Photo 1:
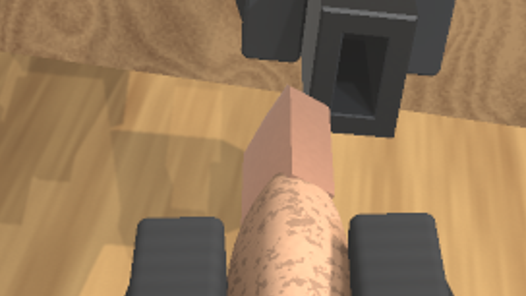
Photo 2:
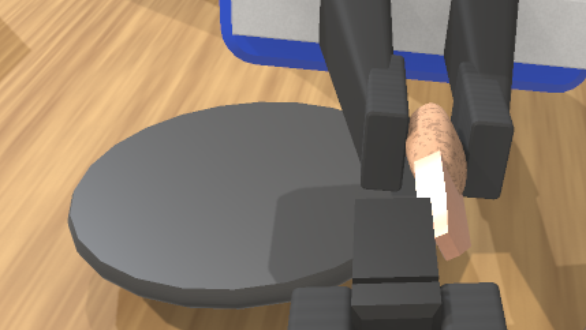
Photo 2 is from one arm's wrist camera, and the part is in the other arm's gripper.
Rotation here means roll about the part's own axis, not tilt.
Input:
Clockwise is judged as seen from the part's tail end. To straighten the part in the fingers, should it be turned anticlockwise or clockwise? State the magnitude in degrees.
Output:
32 degrees anticlockwise
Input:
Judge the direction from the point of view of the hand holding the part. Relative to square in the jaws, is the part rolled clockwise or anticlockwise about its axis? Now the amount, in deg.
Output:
32 degrees clockwise
